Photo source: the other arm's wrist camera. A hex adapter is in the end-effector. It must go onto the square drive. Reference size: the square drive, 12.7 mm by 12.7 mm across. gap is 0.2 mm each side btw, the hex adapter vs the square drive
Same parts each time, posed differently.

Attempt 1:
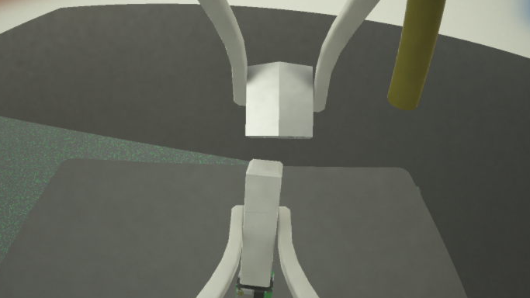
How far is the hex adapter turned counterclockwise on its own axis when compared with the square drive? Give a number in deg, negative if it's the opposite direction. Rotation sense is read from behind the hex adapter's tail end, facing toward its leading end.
0
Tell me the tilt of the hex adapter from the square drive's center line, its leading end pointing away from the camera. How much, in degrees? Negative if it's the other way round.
-19
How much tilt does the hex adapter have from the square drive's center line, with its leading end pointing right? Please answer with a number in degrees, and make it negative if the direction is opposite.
4
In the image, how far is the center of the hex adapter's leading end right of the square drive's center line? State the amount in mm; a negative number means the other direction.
4.3

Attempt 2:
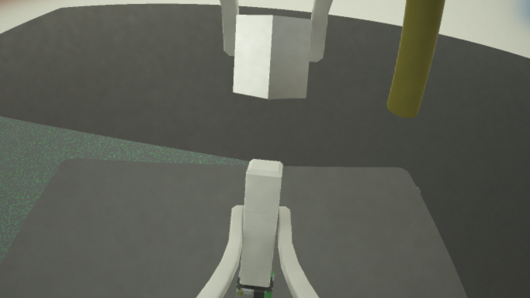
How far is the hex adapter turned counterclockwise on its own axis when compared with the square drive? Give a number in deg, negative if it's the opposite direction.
0
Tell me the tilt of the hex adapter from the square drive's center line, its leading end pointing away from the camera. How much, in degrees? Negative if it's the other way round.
0
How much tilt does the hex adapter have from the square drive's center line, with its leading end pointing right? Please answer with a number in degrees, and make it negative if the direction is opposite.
0
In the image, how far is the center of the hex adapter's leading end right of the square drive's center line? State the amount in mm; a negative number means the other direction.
0.0

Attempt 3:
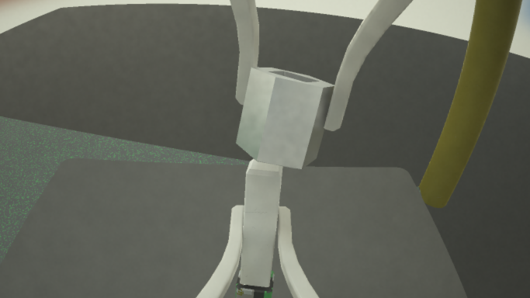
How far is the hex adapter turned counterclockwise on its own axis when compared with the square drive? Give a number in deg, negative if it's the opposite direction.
-23
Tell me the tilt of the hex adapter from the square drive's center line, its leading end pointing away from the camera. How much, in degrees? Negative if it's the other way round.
0
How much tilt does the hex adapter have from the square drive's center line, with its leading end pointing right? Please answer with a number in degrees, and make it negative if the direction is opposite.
-8
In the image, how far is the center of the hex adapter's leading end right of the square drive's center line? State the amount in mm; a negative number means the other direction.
3.5

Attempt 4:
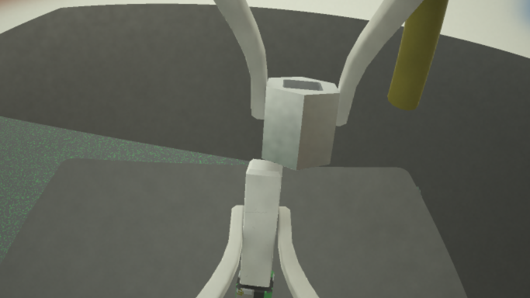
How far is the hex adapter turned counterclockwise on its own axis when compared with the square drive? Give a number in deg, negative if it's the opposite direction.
1
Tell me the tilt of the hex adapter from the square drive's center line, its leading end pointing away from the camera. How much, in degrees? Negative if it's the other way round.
4
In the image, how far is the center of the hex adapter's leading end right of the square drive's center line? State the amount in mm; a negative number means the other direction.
10.5

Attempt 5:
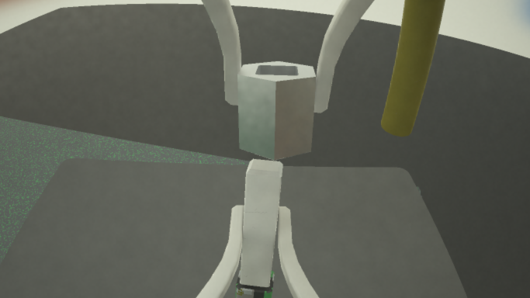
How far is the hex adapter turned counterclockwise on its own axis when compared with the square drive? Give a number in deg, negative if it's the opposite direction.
1
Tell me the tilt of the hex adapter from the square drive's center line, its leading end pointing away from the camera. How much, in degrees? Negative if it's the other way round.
8
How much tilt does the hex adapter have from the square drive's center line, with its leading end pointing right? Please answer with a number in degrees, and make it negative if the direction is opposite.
3
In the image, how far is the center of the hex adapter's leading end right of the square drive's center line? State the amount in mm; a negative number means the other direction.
3.0

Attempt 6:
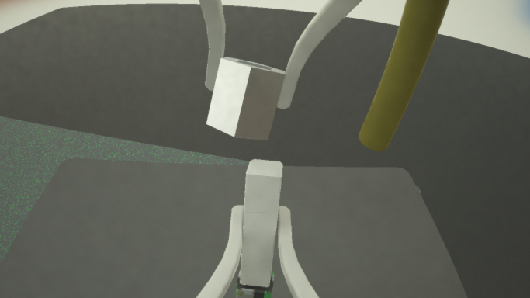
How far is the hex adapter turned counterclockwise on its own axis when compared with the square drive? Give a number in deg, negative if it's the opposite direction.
1
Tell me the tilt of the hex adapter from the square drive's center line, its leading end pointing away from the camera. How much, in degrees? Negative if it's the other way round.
-1
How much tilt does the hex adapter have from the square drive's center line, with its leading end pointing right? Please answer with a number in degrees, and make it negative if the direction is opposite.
-11
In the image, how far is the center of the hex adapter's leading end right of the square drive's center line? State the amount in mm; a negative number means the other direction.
-10.7
